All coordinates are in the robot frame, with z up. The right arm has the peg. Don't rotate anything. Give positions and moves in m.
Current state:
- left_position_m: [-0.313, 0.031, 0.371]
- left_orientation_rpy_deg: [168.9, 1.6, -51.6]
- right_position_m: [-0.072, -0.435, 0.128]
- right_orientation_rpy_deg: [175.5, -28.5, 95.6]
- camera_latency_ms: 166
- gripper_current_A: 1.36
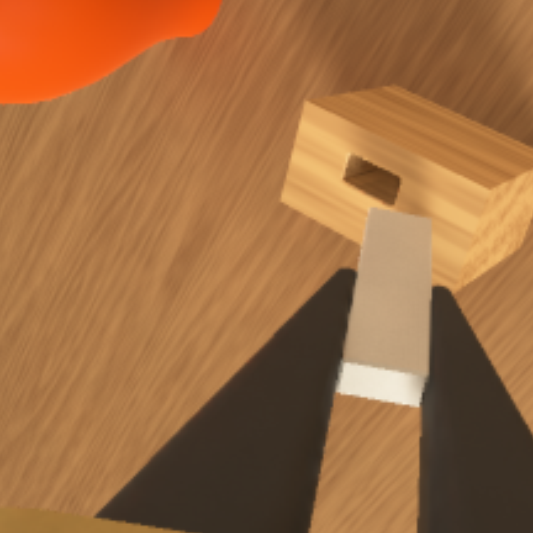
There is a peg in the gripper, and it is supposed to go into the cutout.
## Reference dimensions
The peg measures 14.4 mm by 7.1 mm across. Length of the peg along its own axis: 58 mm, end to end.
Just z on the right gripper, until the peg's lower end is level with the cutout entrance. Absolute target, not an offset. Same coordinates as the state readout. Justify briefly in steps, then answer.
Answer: Now at [-0.072, -0.435, 0.128]
Move by [0.000, 0.000, -0.005]
x: -0.072 + 0.000 = -0.072
y: -0.435 + 0.000 = -0.435
z: 0.128 - 0.005 = 0.123
Final answer: [-0.072, -0.435, 0.123]

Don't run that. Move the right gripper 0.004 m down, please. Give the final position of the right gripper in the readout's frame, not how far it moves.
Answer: [-0.072, -0.435, 0.124]

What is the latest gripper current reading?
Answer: 1.36 A
